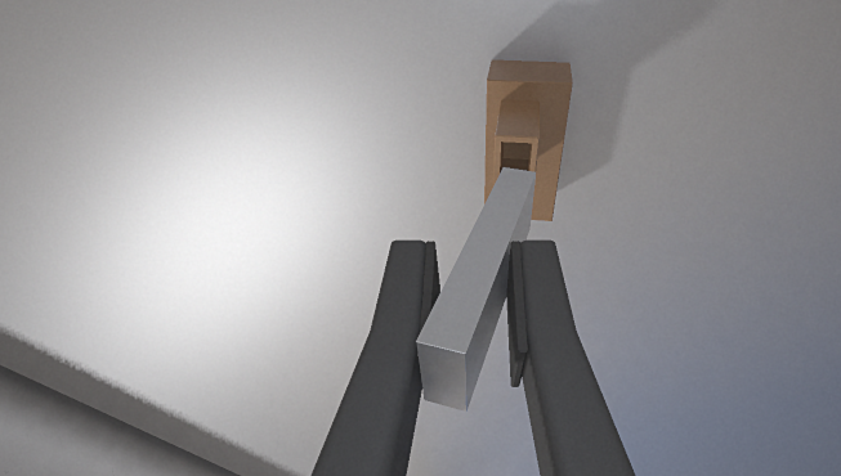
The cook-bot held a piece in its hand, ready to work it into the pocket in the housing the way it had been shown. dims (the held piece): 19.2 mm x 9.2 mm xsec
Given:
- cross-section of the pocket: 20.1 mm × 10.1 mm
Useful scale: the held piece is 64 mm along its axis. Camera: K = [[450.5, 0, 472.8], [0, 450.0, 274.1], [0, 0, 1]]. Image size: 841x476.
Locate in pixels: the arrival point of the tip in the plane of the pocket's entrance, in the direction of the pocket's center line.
(520, 154)
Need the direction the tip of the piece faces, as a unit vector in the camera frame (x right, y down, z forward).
[0.29, -0.65, 0.70]
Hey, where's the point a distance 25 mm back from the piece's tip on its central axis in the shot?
(495, 252)
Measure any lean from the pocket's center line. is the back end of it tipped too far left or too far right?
left
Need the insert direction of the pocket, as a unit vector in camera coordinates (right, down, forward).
[0.11, -0.68, 0.73]
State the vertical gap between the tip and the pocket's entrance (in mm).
26 mm
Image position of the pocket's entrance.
(514, 170)
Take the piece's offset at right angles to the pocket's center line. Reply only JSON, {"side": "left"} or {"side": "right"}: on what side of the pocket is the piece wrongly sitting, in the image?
{"side": "right"}
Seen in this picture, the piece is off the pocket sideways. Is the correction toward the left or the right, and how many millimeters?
Toward the left, 1 mm
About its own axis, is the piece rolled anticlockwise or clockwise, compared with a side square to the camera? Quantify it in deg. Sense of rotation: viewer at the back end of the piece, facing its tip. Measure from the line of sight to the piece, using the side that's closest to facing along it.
Anticlockwise, 15°
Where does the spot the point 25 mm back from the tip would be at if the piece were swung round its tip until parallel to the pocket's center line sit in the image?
(513, 255)
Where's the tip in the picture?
(517, 199)
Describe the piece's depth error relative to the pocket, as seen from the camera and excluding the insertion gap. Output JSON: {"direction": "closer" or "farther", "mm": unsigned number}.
{"direction": "closer", "mm": 6}
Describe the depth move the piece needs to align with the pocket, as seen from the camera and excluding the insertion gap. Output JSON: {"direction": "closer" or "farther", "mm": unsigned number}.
{"direction": "farther", "mm": 6}
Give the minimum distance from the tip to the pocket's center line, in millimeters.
6 mm
